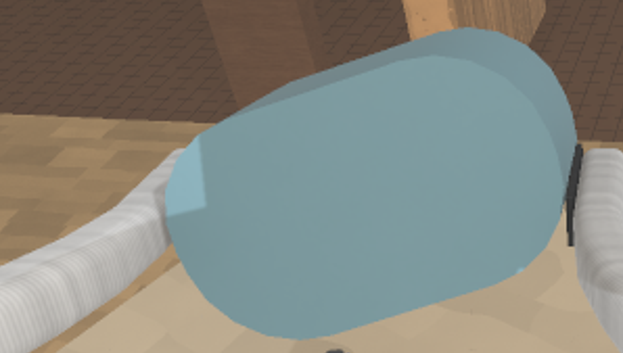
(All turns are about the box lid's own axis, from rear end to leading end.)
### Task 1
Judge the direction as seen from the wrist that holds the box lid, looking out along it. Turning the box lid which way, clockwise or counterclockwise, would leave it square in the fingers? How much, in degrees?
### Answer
18.4° clockwise
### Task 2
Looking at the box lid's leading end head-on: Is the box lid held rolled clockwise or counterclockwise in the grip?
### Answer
clockwise
